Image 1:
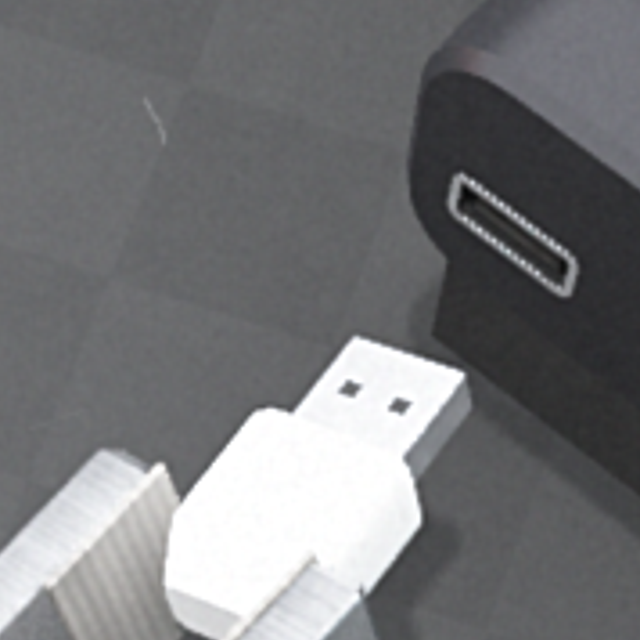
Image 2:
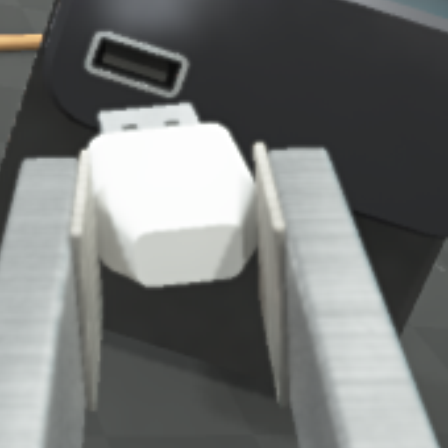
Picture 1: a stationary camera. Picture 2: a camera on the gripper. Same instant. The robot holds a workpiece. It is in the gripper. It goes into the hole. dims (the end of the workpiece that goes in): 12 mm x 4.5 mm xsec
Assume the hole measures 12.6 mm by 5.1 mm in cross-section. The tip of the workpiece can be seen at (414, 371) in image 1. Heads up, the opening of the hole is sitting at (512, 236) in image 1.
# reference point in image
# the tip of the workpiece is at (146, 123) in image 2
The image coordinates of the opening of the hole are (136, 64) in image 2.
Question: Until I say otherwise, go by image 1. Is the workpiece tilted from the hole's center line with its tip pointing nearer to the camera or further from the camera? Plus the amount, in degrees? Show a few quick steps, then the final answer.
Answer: If it were straight, the workpiece would be seen about 65° from end-on
It's seen about 59° from end-on
Its tail end leans 65 - 59 = 6° nearer to the camera, so its tip points further from the camera
=> further, 6°
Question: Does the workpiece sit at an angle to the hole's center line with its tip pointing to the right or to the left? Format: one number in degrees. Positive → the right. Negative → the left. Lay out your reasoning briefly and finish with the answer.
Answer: Tip at (414, 371)
30 mm back along its center line: (226, 611)
If it were straight, that would be at (194, 604)
The difference has a component of 27.0 px to the right
At about 11.57 px/mm, that's 27.0 / 11.57 = 2.3 mm
Its tail end leans asin(2.3 / 30) = 4° that way, so its tip points to the left
=> -4
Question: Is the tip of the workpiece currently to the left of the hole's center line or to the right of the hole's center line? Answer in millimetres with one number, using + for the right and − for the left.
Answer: +1.9
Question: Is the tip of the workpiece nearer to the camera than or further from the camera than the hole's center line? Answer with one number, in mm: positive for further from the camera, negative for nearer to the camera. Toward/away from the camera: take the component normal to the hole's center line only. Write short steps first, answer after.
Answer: Image 1: tip at (414, 371), hole at (512, 236)
Image 2: tip at (146, 123), hole at (136, 64)
Let g be the gap along the axis, d the offset away from image 1's camera, and s the offset to the right in image 1
s ≈ 1.9 mm
In image 1 it looks 14.2 mm out along the axis: 0.88 g + 0.47 d = 14.2
In image 2 it looks 7.5 mm out along the axis: 0.4 g + 0.77 d + 0.49 s = 7.5
Solving: g = 16.0 mm, d = 0.2 mm
=> +0.2
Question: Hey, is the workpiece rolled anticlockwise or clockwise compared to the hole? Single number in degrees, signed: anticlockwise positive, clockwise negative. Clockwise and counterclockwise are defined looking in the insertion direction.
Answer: +22
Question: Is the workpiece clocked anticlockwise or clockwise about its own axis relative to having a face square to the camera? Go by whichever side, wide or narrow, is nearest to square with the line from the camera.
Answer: anticlockwise
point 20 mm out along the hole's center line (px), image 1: (370, 386)
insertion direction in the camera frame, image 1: [0.66, -0.72, 0.21]
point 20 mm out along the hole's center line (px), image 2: (135, 128)
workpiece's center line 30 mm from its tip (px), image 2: (186, 247)
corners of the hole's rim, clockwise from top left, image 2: (100, 35), (183, 62), (172, 92), (90, 66)
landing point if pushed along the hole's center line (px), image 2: (145, 73)
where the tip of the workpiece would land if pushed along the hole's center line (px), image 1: (525, 252)
